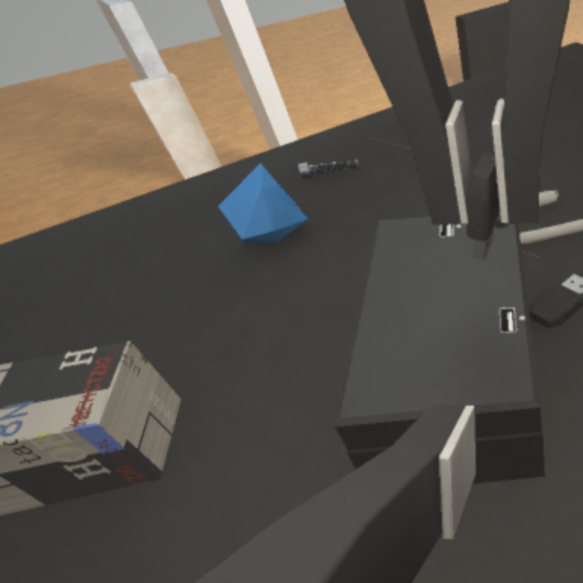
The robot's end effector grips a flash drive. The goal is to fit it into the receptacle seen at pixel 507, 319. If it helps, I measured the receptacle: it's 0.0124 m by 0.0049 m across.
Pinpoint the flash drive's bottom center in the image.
(483, 248)
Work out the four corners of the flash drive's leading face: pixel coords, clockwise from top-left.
(482, 235), (494, 238), (484, 261), (472, 258)
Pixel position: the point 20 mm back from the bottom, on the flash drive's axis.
(484, 205)
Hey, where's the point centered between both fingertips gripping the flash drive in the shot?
(487, 209)
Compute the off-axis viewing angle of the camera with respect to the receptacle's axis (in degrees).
47
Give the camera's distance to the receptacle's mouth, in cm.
18.8 cm
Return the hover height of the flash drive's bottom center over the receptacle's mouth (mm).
16
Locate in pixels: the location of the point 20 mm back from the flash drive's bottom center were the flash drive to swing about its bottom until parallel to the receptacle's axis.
(476, 198)
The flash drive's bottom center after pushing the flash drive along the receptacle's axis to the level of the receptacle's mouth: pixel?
(488, 283)
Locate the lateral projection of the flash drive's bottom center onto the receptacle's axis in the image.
(504, 284)
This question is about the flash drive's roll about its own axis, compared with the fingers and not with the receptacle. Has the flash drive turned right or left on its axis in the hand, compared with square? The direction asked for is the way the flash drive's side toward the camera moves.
left
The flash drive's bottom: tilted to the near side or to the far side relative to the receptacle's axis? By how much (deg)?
11° to the far side
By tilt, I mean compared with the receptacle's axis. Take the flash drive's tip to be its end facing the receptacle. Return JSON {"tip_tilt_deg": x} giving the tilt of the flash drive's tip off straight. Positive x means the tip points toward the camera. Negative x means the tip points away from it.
{"tip_tilt_deg": -11}
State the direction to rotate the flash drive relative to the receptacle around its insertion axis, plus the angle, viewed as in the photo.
counterclockwise, 19°
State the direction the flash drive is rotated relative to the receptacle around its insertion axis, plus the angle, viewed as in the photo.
clockwise, 19°
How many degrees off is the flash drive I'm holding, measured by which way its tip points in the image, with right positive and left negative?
-7°
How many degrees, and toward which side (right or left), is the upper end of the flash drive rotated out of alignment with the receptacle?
7° to the right
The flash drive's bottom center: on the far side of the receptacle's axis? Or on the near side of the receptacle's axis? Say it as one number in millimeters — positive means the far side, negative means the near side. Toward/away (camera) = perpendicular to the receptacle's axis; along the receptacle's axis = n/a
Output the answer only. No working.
22
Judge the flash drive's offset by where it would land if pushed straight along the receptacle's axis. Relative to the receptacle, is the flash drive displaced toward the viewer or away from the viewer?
Away from the viewer
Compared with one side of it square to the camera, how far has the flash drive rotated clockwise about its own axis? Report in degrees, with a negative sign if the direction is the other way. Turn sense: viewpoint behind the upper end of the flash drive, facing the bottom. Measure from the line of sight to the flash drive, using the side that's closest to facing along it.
16
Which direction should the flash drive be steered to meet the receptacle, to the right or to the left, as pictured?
It should be steered to the right.
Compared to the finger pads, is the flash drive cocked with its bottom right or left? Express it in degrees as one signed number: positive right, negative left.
-9
